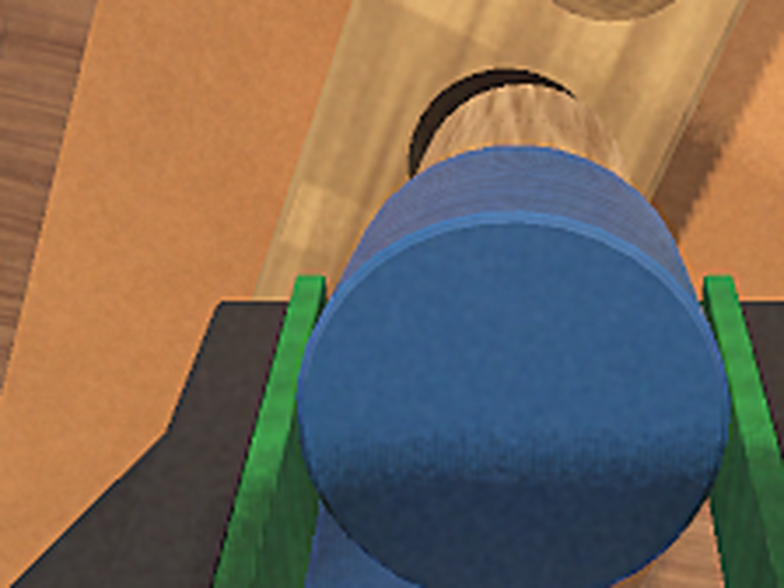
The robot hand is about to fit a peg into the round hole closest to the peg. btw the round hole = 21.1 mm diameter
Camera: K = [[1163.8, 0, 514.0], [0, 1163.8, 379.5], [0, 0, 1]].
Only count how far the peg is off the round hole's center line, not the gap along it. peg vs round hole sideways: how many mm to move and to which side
1.9 mm, left
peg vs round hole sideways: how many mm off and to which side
1.9 mm, right
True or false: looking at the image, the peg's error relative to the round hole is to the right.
True
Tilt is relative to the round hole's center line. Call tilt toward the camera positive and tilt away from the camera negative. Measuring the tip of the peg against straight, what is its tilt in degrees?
-4°
